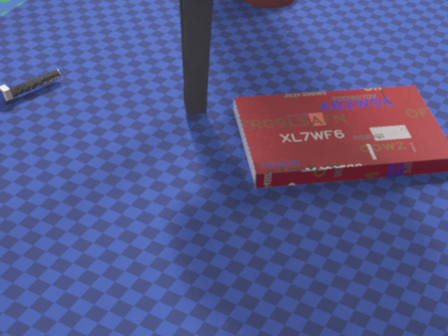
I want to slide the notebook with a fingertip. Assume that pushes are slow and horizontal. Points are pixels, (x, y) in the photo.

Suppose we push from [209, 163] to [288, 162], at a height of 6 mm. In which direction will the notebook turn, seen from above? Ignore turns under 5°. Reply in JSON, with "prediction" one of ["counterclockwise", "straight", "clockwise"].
{"prediction": "counterclockwise"}

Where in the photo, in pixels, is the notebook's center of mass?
[340, 133]

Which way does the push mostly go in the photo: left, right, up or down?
right
